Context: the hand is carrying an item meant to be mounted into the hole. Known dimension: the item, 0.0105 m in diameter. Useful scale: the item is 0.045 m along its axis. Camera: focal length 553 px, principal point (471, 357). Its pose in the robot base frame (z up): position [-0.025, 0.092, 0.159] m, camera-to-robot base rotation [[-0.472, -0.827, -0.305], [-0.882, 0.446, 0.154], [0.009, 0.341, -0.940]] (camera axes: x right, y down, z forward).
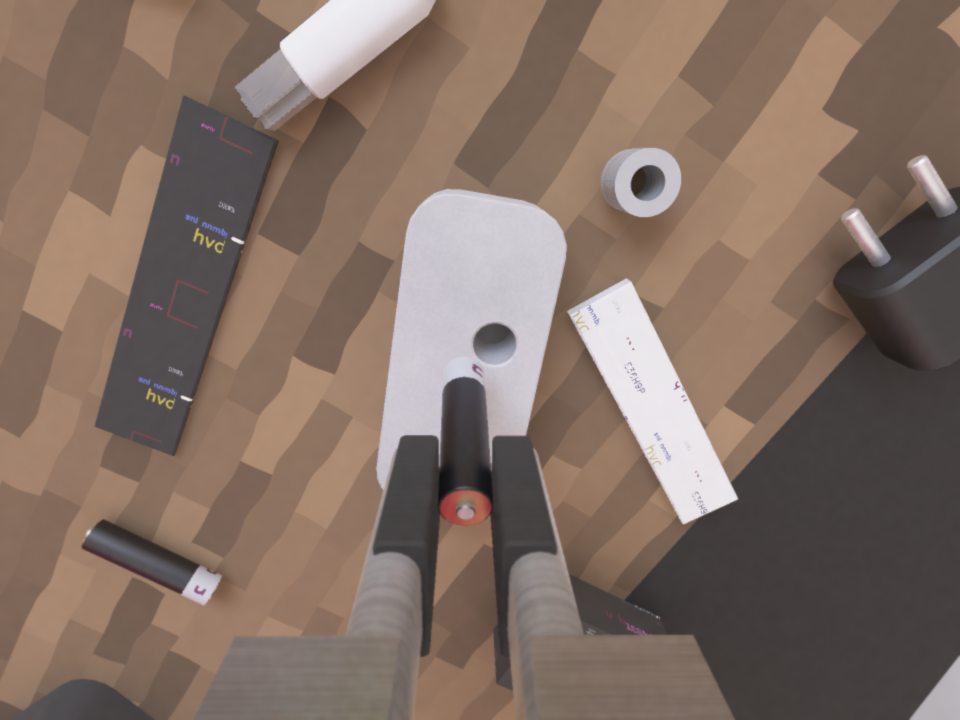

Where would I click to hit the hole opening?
(494, 345)
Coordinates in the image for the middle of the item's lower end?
(463, 373)
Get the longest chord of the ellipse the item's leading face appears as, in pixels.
40 px
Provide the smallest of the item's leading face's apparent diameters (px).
32 px
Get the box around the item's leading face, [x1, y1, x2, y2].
[443, 356, 483, 389]
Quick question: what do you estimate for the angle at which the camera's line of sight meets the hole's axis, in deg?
19.0°
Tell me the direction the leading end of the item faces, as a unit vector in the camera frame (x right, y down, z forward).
[-0.02, -0.55, 0.84]
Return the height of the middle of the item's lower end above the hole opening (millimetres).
8.8 mm
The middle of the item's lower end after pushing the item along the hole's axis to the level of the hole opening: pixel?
(463, 361)
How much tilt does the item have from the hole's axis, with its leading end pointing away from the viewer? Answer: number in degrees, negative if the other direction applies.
-13.1
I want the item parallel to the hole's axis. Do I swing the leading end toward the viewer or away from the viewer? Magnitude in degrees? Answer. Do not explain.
away, 13.1°
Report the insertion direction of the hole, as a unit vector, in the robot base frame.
[0.00, 0.00, -1.00]
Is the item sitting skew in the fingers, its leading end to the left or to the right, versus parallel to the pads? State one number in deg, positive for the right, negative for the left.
-0.7
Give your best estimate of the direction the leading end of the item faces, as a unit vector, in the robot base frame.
[0.21, -0.10, -0.97]
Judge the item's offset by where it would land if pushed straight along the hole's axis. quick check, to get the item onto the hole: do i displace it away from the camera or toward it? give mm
toward the camera, 4.0 mm
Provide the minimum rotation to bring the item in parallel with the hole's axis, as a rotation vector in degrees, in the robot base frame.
[6, 12, 0]
